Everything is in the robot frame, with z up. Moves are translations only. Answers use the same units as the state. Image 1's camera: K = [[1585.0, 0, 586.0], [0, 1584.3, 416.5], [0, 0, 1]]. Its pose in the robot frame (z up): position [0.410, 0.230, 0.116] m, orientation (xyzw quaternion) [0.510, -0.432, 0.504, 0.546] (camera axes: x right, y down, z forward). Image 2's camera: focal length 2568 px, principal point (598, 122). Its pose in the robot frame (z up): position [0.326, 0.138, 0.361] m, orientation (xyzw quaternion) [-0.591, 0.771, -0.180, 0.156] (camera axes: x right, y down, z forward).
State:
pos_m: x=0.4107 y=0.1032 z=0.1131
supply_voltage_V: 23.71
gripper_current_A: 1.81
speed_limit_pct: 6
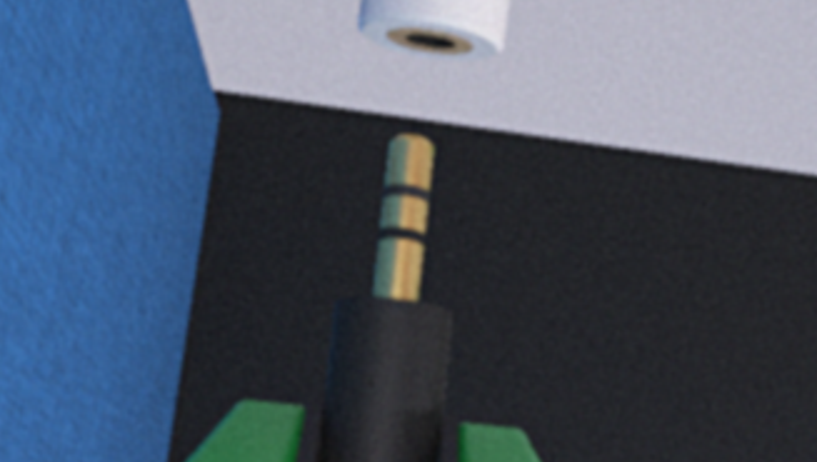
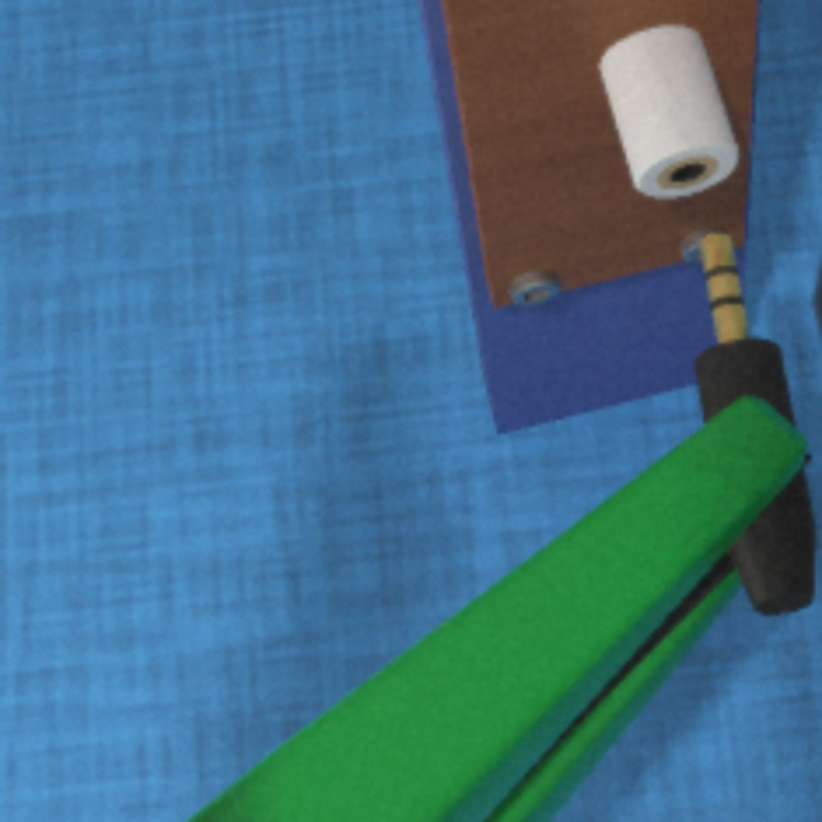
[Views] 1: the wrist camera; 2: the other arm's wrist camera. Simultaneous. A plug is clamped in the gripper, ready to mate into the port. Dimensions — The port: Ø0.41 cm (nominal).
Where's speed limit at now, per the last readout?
6%
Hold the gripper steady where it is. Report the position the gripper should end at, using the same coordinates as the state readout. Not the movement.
x=0.4107 y=0.1032 z=0.1131
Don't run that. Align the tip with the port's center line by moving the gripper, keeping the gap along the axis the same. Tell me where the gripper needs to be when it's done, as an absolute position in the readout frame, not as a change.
x=0.4107 y=0.1039 z=0.1136
